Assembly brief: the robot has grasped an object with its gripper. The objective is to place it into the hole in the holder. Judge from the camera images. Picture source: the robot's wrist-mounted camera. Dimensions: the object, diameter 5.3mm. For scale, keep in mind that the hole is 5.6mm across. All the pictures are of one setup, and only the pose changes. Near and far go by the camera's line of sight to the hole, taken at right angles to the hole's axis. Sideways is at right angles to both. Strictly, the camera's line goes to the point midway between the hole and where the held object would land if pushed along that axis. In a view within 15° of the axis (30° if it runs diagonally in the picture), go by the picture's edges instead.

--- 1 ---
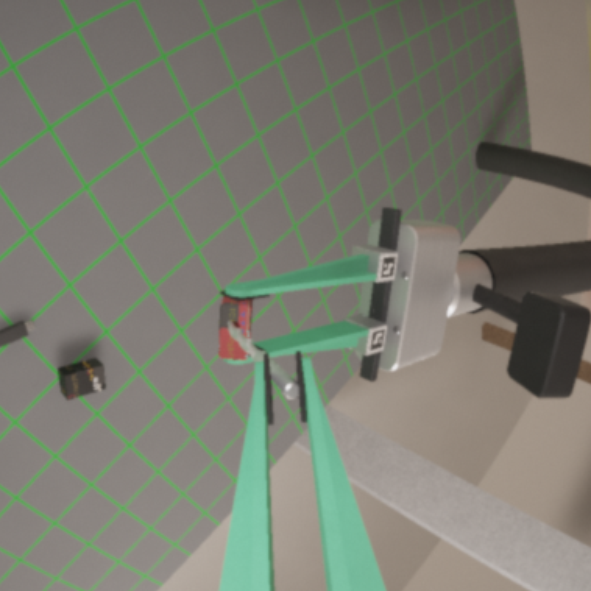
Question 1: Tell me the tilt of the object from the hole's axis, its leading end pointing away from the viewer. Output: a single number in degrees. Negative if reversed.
5
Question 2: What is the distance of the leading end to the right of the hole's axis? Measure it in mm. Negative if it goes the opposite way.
-1
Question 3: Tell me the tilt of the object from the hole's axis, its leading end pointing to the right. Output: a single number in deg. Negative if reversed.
-20
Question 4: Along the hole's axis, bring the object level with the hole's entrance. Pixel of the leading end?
[232, 319]
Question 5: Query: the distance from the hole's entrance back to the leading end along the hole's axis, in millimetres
9 mm

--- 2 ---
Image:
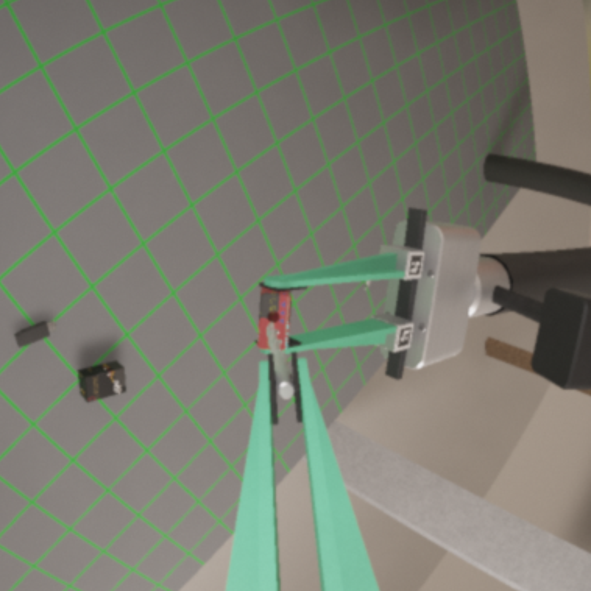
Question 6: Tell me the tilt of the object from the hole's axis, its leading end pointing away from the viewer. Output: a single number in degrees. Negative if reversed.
0
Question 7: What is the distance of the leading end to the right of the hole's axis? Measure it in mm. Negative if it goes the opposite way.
-1
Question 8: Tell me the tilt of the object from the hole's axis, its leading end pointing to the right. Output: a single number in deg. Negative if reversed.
-4
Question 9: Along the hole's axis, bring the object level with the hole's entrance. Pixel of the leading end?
[271, 321]
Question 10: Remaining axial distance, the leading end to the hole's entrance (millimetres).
Can't tell exactly at this size: about 3 to 26 mm. A closer look would help.

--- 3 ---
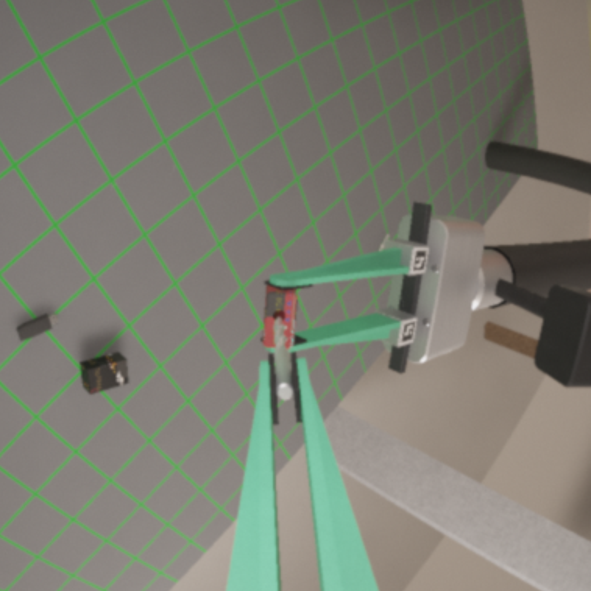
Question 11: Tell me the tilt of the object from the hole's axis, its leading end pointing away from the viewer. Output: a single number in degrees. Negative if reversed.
0
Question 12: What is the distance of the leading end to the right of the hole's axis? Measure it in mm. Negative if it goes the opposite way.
0
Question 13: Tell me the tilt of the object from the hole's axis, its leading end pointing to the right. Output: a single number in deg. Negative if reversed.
0
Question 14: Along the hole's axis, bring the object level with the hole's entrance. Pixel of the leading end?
[279, 315]
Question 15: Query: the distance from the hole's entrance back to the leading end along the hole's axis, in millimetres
10 mm

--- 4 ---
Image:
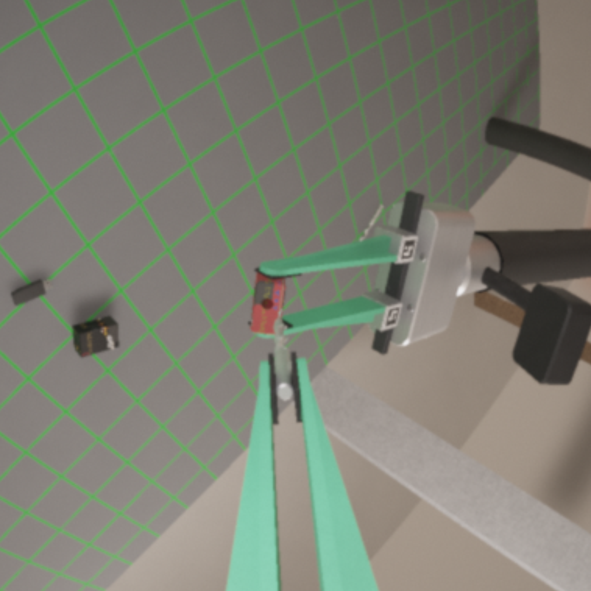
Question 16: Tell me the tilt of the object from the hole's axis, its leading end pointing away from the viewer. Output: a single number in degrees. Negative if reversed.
6
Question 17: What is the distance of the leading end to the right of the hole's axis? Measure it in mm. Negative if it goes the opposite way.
5
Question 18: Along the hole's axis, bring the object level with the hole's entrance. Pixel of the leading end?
[278, 304]
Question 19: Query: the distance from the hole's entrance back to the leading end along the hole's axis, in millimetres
20 mm

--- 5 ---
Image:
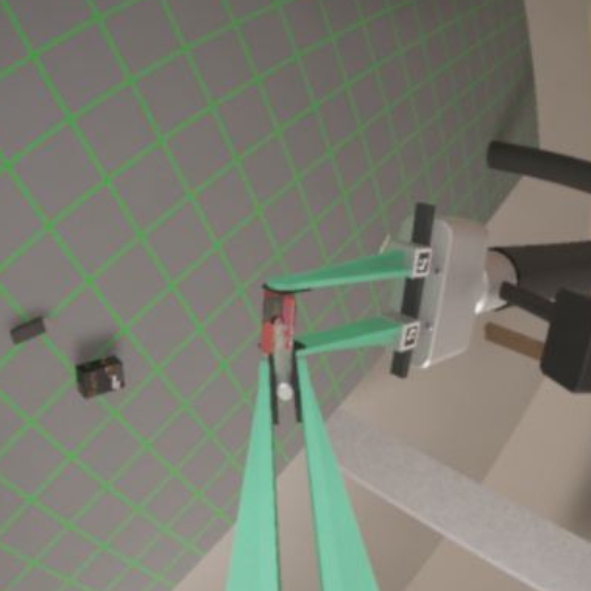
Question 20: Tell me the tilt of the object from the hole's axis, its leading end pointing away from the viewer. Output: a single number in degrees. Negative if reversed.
0
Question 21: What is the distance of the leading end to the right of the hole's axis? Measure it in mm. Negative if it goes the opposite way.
1
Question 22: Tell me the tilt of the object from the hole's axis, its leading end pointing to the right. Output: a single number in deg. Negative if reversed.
0
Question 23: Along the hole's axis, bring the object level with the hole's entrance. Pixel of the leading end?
[279, 322]
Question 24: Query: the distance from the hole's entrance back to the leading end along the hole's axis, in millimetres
1 mm

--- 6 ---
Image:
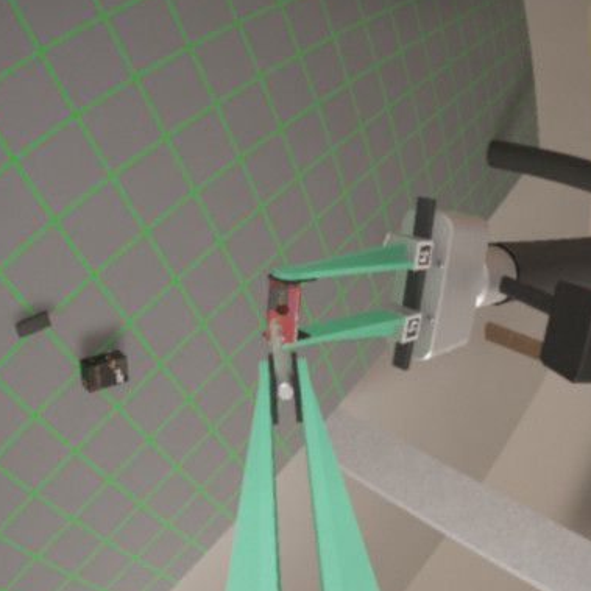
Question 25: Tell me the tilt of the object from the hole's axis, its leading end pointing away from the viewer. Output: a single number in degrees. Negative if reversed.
0
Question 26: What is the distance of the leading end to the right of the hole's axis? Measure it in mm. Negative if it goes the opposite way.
-4
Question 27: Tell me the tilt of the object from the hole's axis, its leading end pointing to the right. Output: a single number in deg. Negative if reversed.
-2
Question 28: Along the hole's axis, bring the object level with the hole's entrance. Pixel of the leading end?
[275, 318]
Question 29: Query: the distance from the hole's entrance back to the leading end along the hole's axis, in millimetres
6 mm

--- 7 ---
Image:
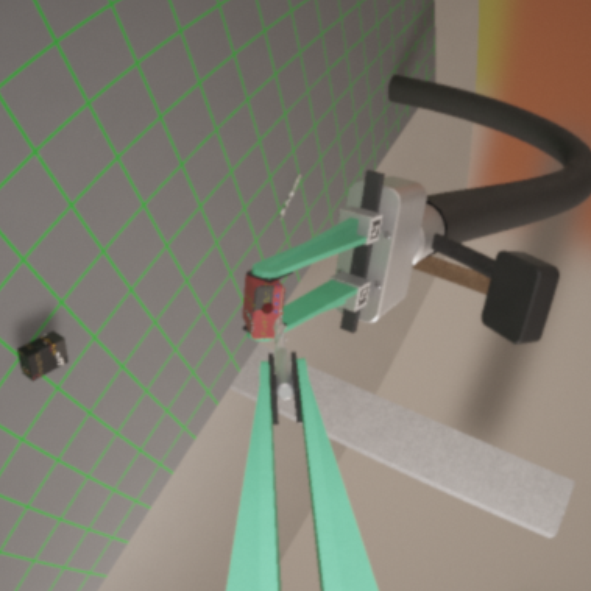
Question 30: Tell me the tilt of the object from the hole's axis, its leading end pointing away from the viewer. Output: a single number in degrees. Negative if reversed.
15
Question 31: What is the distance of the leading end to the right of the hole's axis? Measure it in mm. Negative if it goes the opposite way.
1
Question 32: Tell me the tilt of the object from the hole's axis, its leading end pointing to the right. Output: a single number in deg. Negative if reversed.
8
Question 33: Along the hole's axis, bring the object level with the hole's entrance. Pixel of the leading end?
[272, 310]
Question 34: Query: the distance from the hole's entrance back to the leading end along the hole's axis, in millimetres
12 mm

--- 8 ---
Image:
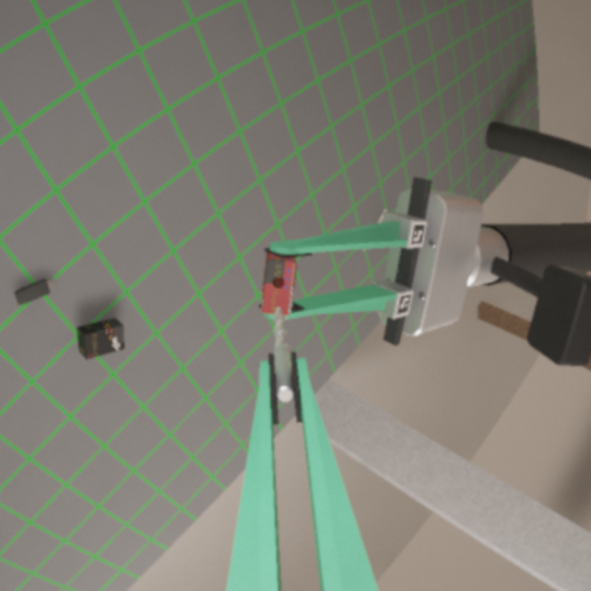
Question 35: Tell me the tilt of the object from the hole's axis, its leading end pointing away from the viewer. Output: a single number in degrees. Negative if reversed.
-2
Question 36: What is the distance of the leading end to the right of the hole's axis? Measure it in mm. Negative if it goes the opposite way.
-1
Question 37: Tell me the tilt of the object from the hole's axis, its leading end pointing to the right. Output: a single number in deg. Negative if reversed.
0
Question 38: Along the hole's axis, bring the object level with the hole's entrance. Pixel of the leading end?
[278, 298]
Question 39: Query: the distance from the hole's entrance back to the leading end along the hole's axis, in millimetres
18 mm
